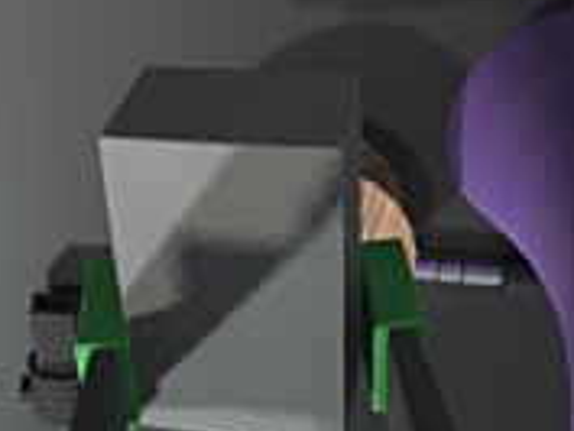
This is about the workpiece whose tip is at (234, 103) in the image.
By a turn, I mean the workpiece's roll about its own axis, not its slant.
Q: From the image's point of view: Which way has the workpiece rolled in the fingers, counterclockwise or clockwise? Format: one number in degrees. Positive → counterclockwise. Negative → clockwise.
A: -14
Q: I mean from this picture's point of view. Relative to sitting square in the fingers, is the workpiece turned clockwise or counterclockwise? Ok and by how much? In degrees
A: 14 degrees clockwise
